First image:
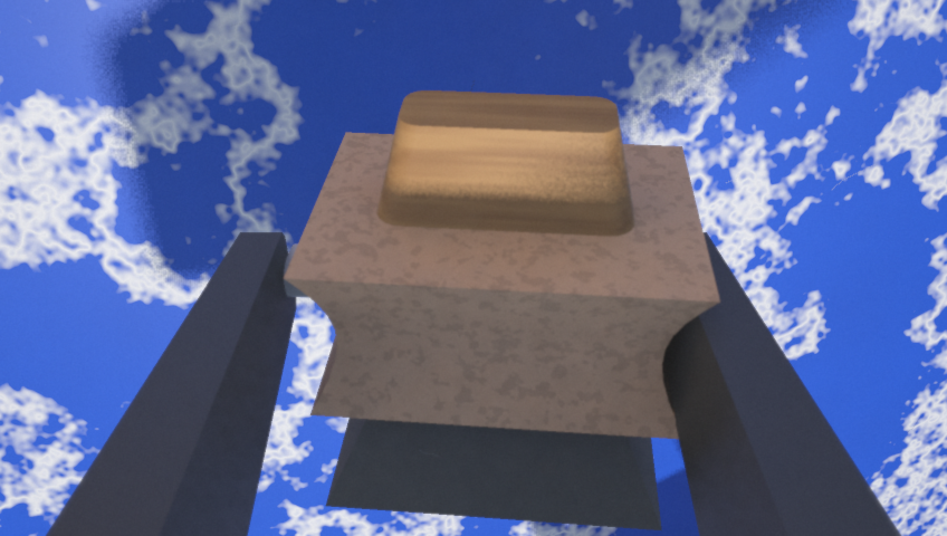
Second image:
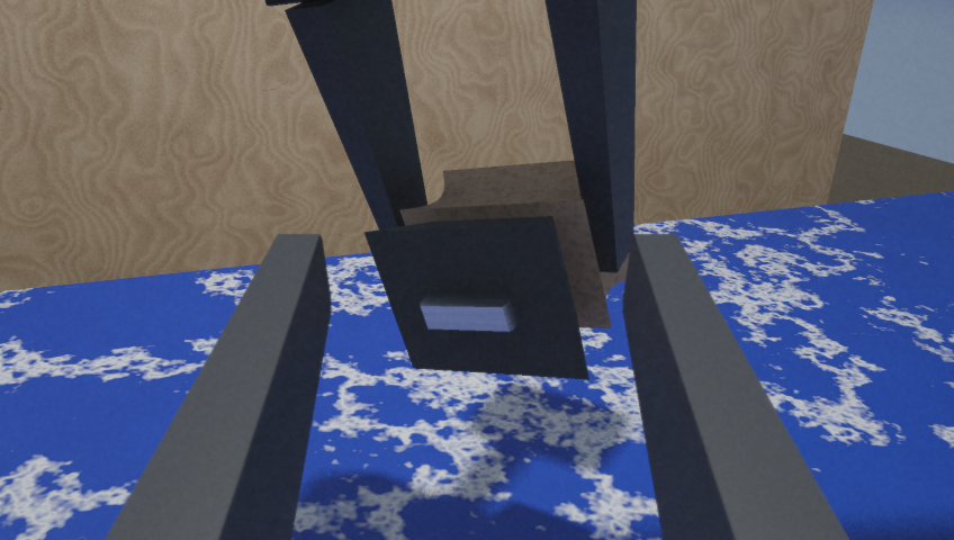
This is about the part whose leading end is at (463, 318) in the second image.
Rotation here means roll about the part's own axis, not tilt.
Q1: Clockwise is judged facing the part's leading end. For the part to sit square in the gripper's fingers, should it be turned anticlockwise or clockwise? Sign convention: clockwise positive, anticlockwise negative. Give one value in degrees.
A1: +5

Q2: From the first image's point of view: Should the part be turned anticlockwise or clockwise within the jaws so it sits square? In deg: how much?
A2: anticlockwise, 5°

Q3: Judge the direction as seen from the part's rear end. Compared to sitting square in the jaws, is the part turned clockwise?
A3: yes

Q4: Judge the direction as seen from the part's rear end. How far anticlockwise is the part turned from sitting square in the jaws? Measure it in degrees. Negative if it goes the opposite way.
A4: -5
